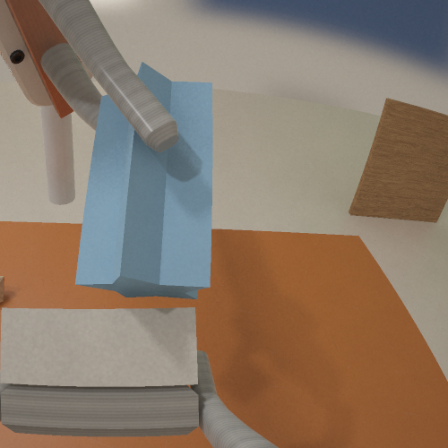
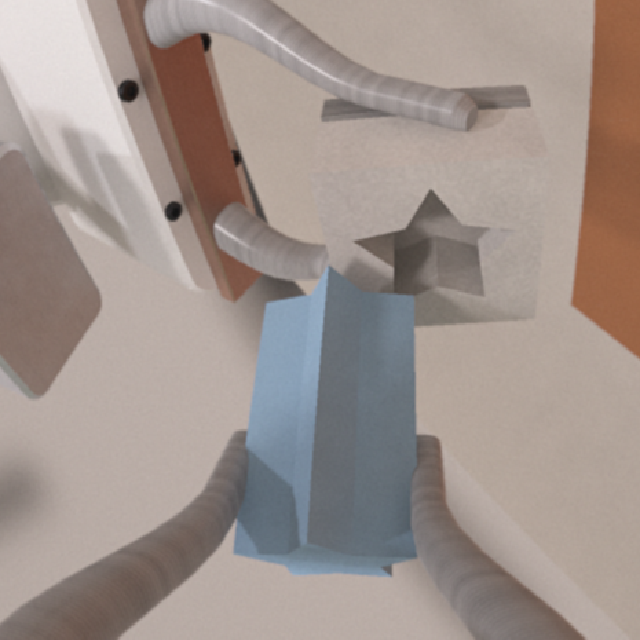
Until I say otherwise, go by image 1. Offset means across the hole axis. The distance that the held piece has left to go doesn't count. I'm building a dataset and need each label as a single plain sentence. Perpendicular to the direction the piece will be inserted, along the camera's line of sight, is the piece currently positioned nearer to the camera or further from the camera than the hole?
It is positioned nearer to the camera.
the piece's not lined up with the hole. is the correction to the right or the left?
to the left
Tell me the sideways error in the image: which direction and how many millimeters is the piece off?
Right, 9 mm
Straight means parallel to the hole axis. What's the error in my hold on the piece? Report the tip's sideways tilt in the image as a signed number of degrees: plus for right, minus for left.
-5°
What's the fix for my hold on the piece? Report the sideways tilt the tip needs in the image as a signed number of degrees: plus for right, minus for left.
5°
